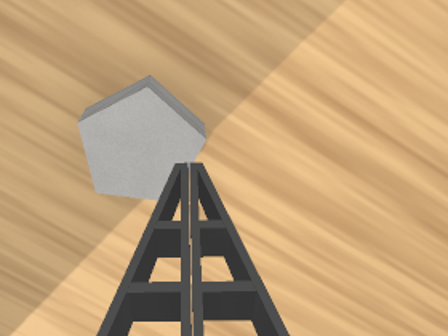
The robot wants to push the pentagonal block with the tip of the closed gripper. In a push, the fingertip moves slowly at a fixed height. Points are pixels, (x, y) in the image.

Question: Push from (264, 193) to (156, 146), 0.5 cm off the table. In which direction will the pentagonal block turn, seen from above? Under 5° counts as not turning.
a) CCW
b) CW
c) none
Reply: c
